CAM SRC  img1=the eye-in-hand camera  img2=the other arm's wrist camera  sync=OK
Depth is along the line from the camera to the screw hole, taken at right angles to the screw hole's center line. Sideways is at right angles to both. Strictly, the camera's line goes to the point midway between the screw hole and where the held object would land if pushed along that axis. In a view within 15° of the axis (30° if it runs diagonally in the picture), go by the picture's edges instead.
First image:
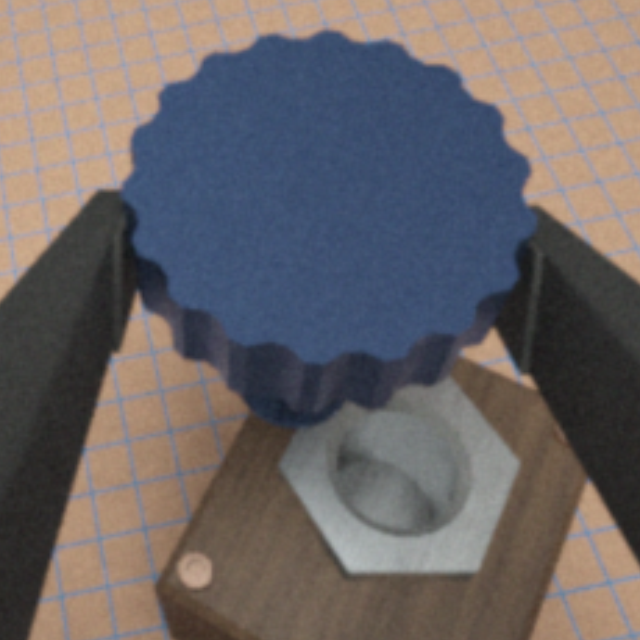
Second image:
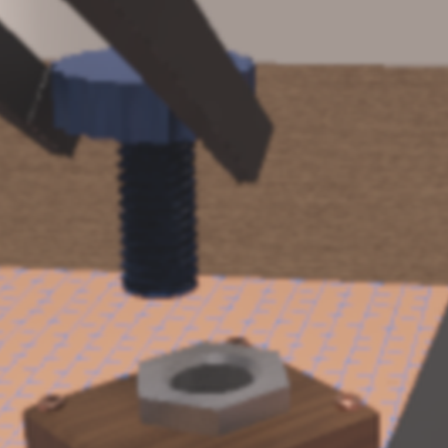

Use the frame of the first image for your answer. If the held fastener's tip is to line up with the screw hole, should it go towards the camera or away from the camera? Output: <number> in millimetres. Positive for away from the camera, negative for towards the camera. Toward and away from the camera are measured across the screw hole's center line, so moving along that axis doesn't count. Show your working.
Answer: The first image: tip at (291, 374), screw hole at (398, 464)
The second image: tip at (160, 287), screw hole at (211, 373)
Let g be the gap along the axis, d the offset away from the first image's camera, and s the offset to the right in the first image
s ≈ -20.6 mm
In the first image it looks 5.2 mm out along the axis: 0.34 g + 0.93 d + 0.16 s = 5.2
In the second image it looks 21.9 mm out along the axis: 0.91 g + 0.28 d - 0.3 s = 21.9
Solving: g = 16.3 mm, d = 3.2 mm
So: -3.2

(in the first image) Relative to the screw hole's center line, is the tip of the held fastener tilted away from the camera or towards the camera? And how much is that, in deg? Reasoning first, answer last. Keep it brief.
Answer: If it were straight, the held fastener would be seen about 23° from end-on
It's seen about 25° from end-on
Its rear end leans 25 - 23 = 2° away from the camera, so its tip points towards the camera
So: towards, 2°

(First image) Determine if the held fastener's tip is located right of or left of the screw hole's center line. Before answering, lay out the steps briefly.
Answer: Tip at (291, 374), screw hole at (398, 464)
Gap along the axis ≈ 16.2 mm
Pushed straight in, it lands at (287, 409)
Its miss has a component of 121.6 px left
Scale that way ≈ 5.92 px/mm
Offset = 121.6 / 5.92 = 20.5 mm
So: left
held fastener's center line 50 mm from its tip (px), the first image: (318, 206)
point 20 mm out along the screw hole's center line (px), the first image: (416, 424)
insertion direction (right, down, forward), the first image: [0.10, 0.54, 0.84]
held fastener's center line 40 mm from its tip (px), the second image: (155, 130)
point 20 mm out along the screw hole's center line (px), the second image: (207, 295)
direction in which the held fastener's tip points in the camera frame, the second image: [-0.01, 0.95, 0.32]
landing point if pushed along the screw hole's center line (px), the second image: (164, 347)

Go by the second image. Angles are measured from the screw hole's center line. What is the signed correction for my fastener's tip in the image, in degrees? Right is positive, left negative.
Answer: 2°

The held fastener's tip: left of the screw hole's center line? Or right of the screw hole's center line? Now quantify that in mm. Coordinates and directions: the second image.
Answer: left, 11.3 mm

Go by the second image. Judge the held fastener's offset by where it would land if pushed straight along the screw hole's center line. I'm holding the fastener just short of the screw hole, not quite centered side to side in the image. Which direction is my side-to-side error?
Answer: Leftward.
